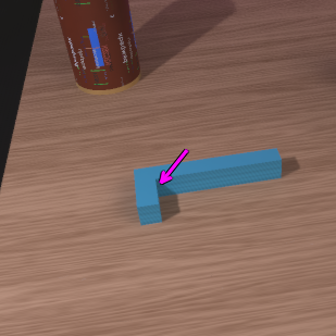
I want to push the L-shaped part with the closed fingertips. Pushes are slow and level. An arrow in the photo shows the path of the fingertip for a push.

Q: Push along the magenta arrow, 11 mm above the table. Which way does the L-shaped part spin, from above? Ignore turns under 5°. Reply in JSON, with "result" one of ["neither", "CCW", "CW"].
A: {"result": "CCW"}
